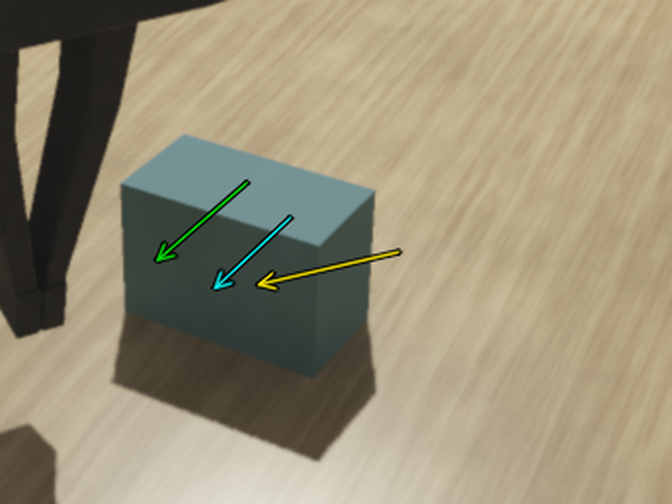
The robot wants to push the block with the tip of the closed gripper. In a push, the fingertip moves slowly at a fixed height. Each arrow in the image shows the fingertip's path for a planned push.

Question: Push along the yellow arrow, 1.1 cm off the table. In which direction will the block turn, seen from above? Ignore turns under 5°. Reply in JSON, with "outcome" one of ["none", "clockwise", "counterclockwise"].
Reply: {"outcome": "clockwise"}
